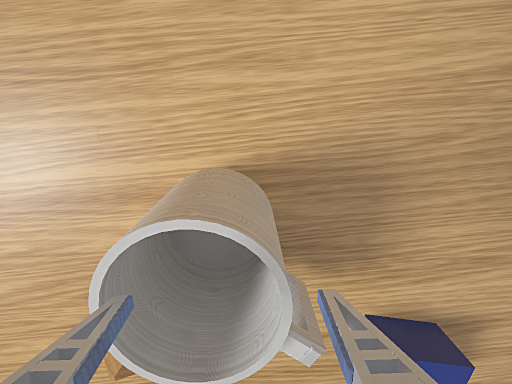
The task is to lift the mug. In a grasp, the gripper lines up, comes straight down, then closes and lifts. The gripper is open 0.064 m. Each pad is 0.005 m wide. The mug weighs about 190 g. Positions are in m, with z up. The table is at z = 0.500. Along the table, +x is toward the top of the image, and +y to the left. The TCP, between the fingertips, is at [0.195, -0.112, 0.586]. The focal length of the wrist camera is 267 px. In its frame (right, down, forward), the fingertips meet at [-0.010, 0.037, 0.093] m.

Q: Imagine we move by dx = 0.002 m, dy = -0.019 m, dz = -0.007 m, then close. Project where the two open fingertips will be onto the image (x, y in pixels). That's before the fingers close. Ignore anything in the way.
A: [191, 282] and [363, 277]

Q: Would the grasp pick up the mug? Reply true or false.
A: true
